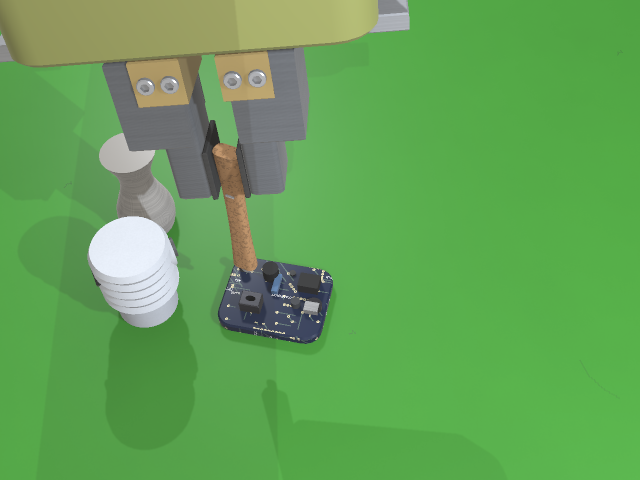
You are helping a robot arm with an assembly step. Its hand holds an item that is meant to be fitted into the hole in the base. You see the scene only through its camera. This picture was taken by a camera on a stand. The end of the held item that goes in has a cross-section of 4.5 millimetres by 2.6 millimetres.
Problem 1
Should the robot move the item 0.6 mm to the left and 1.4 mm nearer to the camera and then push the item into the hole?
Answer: No. Turn the item 13° anticlockwise, as seen from its rear end. Then make that move, and guide it straight in.
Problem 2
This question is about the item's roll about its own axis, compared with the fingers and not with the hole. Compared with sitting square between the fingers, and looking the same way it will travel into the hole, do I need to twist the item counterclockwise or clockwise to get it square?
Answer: counterclockwise
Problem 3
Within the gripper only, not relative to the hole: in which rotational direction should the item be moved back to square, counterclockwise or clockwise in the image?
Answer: Counterclockwise
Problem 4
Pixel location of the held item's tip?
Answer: (246, 269)
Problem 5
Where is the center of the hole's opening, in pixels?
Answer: (250, 298)
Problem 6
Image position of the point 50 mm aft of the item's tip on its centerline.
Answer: (234, 197)
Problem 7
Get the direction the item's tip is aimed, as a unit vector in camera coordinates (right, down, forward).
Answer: [0.02, 0.59, 0.80]
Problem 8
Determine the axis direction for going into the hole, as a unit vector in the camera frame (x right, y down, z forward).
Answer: [0.03, 0.59, 0.80]
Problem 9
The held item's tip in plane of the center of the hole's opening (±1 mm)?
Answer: No
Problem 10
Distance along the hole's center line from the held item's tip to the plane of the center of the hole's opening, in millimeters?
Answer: 21.3 mm
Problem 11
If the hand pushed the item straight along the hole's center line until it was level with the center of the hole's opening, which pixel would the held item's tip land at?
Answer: (251, 295)
